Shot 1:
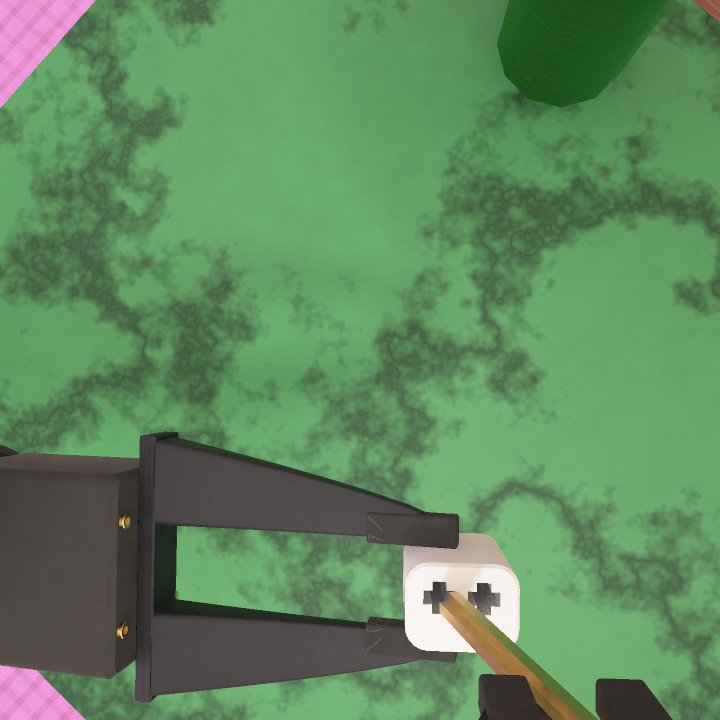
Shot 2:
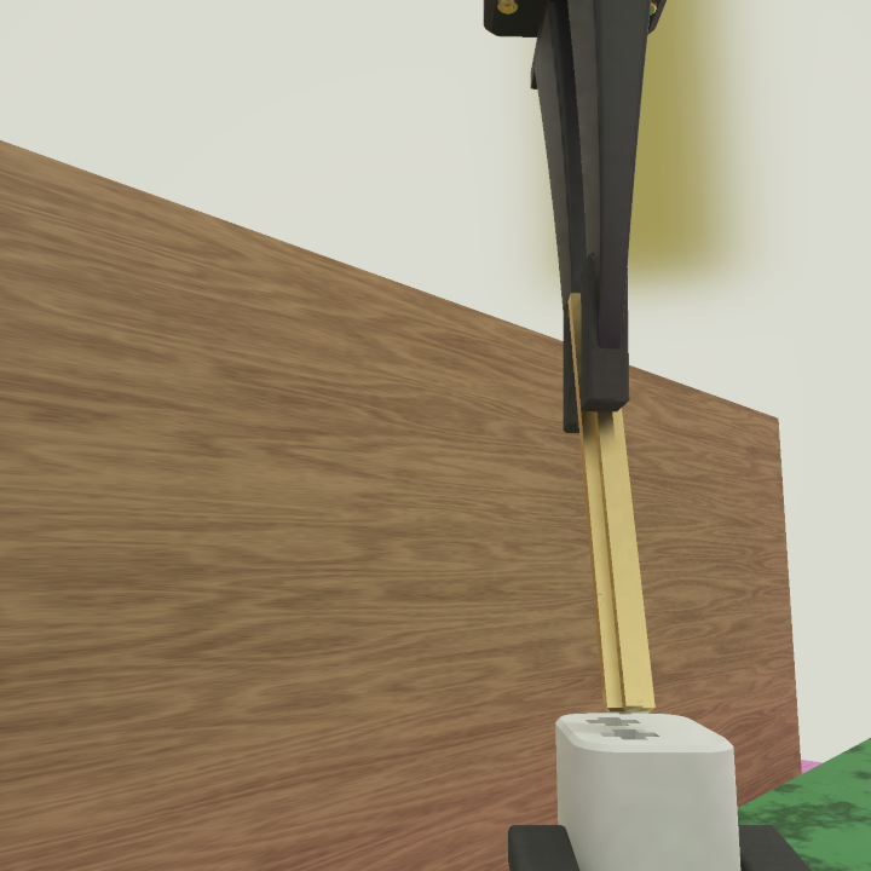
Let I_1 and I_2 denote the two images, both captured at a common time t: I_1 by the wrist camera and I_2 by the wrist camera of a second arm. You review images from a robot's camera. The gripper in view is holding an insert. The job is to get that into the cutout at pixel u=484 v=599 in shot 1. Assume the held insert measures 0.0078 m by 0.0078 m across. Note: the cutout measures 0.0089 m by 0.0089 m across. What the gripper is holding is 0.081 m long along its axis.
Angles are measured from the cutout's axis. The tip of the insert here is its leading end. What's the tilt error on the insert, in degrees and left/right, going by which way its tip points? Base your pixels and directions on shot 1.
14° left

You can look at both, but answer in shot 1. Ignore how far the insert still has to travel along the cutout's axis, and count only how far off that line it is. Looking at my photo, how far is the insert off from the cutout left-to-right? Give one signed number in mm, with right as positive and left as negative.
-9 mm

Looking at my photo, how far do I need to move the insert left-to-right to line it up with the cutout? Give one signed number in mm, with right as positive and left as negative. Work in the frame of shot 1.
+9 mm

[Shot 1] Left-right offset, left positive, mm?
9 mm
